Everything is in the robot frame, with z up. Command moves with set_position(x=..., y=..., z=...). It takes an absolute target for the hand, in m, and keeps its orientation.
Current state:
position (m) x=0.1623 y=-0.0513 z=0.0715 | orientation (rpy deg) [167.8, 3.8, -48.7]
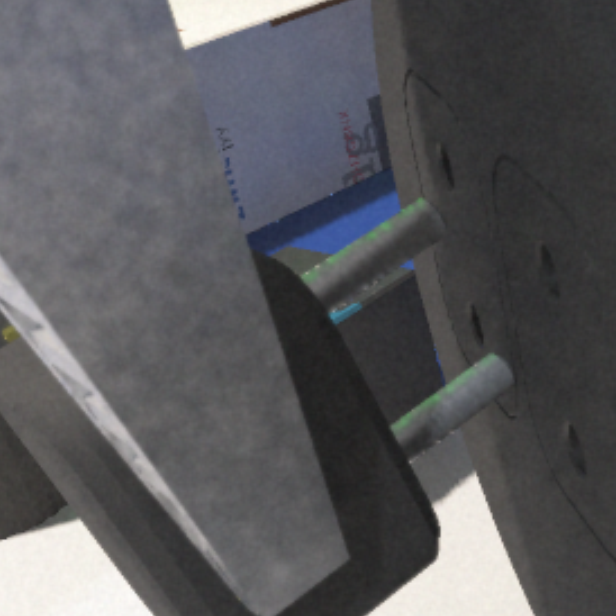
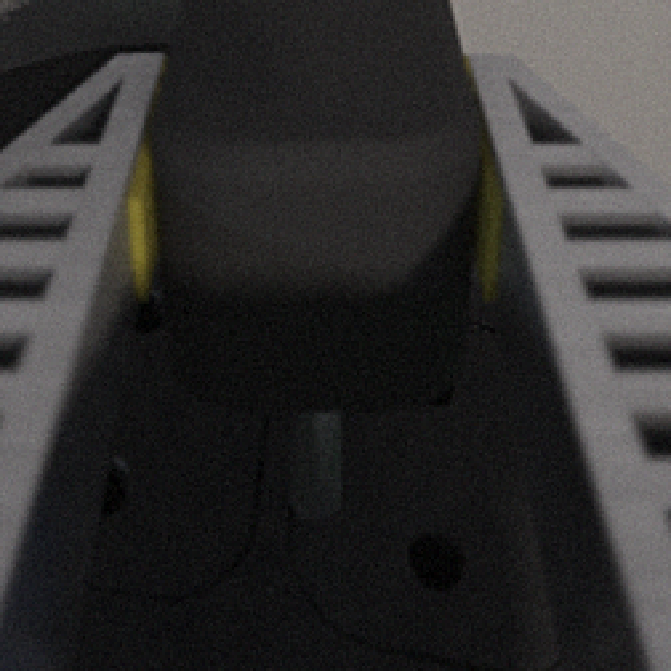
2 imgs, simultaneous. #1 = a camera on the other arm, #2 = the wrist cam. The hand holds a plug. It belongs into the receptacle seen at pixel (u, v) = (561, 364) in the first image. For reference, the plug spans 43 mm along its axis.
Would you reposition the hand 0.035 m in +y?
set_position(x=0.1623, y=-0.0163, z=0.0715)
